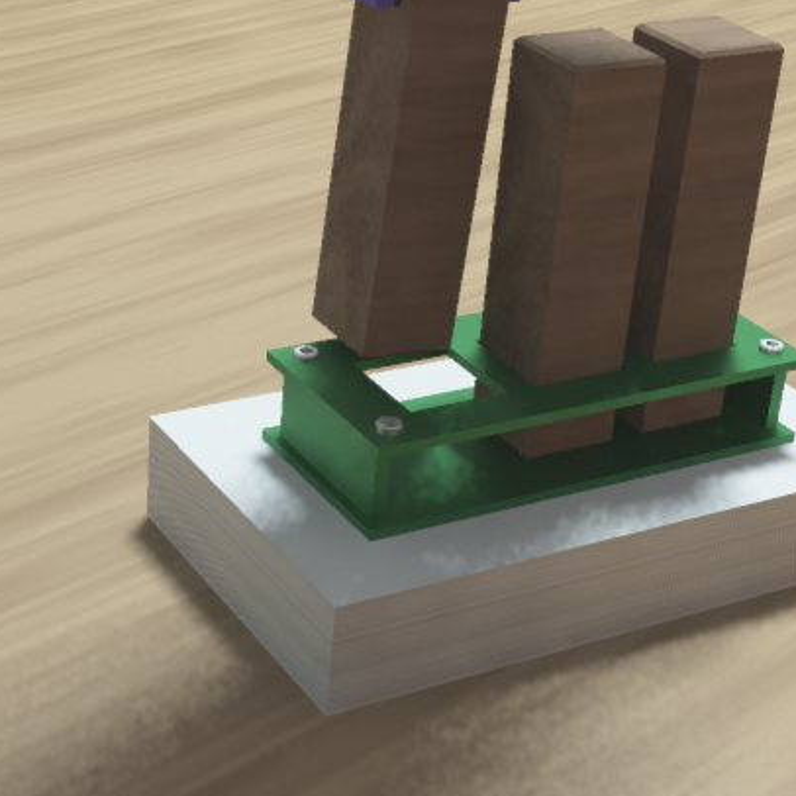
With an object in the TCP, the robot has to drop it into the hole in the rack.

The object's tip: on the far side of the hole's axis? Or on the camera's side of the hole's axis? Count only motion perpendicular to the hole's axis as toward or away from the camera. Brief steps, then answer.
Tip at (380, 335), hole at (430, 377)
Gap along the axis ≈ 0.8 mm
Pushed straight in, it lands at (379, 339)
Its miss has a component of 33.6 px away from the camera
Scale that way ≈ 2.27 px/mm
Offset = 33.6 / 2.27 = 14.8 mm
=> far side
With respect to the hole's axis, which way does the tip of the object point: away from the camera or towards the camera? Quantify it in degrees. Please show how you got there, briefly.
Tip at (380, 335)
50 mm back along its center line: (418, 86)
If it were straight, that would be at (401, 88)
The difference has a component of 3.6 px away from the camera
At about 1.73 px/mm, that's 3.6 / 1.73 = 2.1 mm
Its top leans asin(2.1 / 50) = 2° that way, so its tip points towards the camera
=> 2° towards
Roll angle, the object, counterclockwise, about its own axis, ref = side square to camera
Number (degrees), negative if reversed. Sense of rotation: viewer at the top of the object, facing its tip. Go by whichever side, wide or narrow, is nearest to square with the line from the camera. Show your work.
Across its tip, its midline runs from (340, 339) to (419, 331)
Square to the camera, that would run from (334, 328) to (426, 342)
So it's rolled about 34° counterclockwise
=> 34
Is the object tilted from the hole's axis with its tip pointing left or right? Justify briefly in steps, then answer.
Tip at (380, 335)
50 mm back along its center line: (418, 86)
If it were straight, that would be at (401, 88)
The difference has a component of 16.0 px right
At about 5.46 px/mm, that's 16.0 / 5.46 = 2.9 mm
Its top leans asin(2.9 / 50) = 3° that way, so its tip points left
=> left
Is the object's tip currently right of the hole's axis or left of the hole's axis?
left
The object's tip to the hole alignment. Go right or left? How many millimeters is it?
10.2 mm right
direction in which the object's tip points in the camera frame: [-0.13, 0.90, 0.42]
